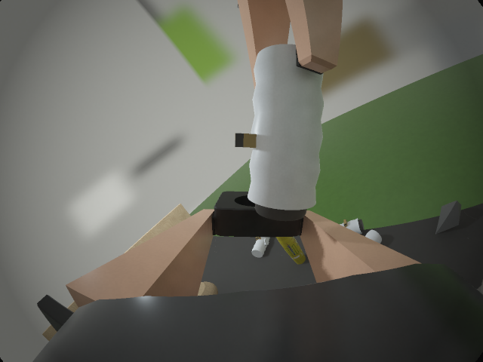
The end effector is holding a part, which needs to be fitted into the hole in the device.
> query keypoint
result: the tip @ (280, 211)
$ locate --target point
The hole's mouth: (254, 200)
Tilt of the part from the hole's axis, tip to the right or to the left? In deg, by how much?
Left, 2.4 degrees
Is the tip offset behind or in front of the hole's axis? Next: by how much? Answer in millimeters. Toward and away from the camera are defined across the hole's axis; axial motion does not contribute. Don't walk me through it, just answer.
In front, 26 mm
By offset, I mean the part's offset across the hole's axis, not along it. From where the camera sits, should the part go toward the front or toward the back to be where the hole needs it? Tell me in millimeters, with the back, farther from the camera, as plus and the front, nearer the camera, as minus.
+26 mm
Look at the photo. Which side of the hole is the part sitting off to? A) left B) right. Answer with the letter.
B
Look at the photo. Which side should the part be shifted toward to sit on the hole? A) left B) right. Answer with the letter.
A
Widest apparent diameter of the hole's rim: 40 px
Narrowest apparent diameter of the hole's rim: 11 px
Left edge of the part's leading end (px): (256, 209)
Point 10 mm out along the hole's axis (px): (254, 183)
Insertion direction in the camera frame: [-0.01, 0.98, 0.18]
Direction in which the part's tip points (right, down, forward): [-0.05, 0.98, 0.19]
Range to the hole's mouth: 11.1 cm
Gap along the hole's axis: 3 mm
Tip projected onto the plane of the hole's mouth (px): (279, 217)
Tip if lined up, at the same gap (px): (254, 195)
